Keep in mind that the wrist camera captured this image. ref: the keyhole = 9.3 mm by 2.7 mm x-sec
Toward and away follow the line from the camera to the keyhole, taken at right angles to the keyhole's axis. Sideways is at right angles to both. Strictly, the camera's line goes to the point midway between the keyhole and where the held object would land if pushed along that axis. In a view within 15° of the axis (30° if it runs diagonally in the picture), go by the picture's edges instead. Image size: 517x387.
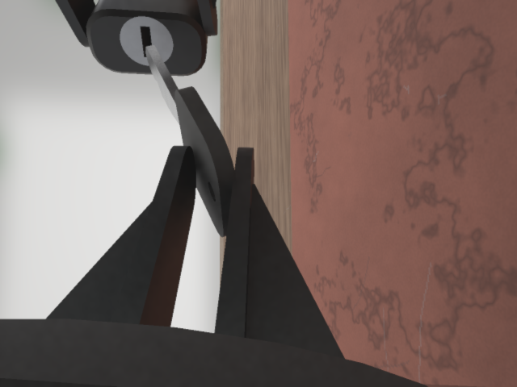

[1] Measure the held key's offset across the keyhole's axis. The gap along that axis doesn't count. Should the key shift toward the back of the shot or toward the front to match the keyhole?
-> Toward the back

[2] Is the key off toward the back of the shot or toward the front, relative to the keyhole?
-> Toward the front

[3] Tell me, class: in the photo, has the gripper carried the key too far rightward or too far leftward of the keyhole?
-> It has carried it too far rightward.

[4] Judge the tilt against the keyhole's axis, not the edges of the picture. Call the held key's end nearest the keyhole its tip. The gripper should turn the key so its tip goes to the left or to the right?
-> So the tip goes to the right.

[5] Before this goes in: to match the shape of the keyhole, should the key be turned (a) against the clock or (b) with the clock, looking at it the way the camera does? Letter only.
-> b

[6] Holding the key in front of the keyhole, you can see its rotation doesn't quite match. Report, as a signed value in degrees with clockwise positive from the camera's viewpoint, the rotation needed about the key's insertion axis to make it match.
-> +5 degrees
